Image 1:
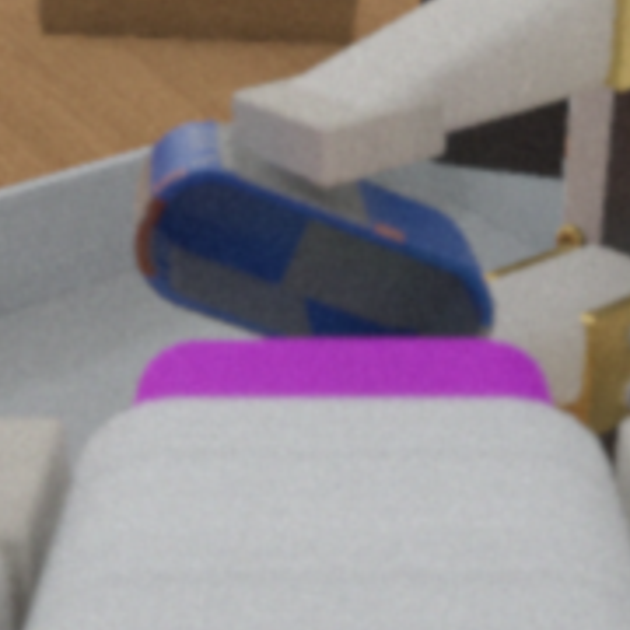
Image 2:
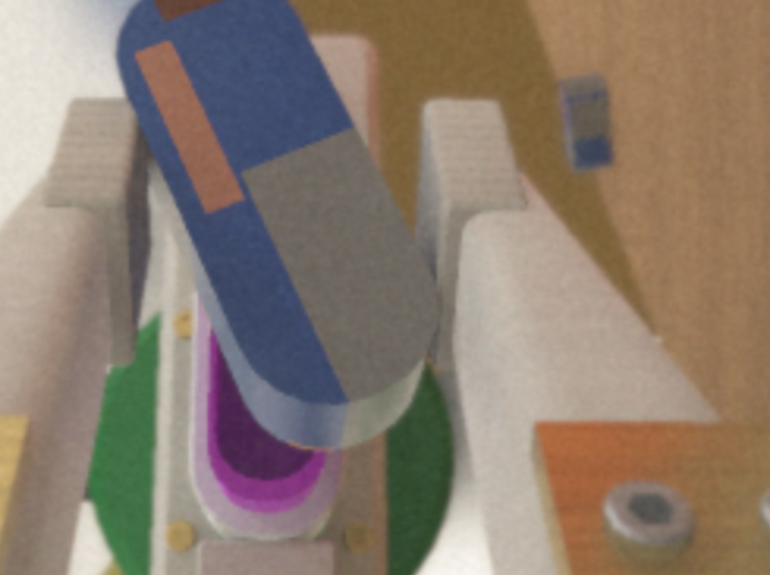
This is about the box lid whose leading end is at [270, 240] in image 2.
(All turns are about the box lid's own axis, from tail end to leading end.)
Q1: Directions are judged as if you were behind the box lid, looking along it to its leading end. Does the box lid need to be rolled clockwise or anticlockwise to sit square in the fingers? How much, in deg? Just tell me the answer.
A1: Clockwise, 24°
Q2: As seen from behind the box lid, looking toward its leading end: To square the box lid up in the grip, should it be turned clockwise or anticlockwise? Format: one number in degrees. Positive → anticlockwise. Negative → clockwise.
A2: -24
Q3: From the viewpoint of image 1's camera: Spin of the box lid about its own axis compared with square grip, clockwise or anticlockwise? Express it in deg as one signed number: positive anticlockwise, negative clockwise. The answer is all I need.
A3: -24
